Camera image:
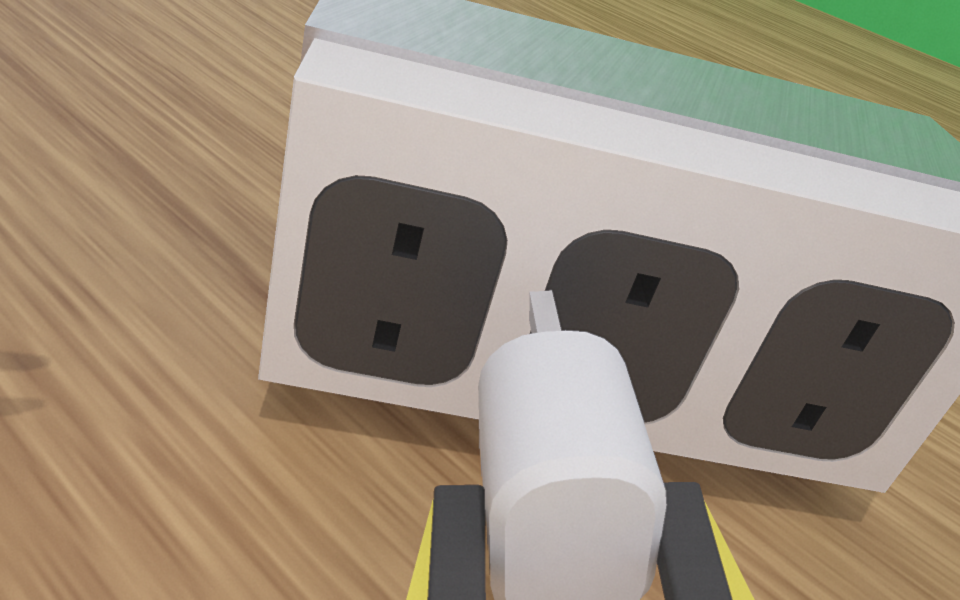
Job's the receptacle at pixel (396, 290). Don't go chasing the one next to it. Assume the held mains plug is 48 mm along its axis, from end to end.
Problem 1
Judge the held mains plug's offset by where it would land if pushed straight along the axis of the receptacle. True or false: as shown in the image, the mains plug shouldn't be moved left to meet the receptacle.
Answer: False
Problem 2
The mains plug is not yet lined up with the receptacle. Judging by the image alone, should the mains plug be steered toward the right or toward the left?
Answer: Toward the left
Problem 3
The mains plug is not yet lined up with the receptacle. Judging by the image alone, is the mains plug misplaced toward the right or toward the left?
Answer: Toward the right
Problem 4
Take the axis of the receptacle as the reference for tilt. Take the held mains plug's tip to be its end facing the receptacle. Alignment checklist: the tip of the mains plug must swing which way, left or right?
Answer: right
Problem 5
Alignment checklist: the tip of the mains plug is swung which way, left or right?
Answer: left
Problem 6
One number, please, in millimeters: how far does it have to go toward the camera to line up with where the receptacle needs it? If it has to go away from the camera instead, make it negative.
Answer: +9.6 mm
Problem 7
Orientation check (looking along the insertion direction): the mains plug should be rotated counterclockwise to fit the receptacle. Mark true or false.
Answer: False
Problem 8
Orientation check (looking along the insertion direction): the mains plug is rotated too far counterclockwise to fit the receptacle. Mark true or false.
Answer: True
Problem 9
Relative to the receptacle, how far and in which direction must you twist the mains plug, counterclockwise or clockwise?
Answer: Twist it 15° clockwise.
